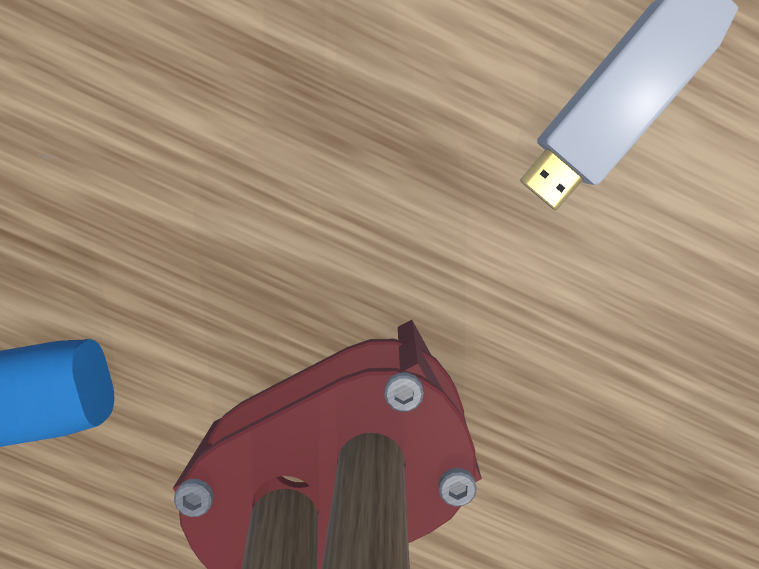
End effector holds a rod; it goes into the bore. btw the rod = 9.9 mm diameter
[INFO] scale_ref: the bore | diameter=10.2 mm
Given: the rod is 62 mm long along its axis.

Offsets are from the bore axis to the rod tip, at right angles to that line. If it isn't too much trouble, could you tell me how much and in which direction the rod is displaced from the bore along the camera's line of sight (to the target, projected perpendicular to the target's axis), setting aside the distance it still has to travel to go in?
0.8 mm away from the camera
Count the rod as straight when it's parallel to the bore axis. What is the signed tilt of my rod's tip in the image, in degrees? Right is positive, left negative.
-6°
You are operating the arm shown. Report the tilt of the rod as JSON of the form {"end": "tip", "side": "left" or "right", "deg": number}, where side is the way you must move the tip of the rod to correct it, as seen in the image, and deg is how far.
{"end": "tip", "side": "right", "deg": 6}
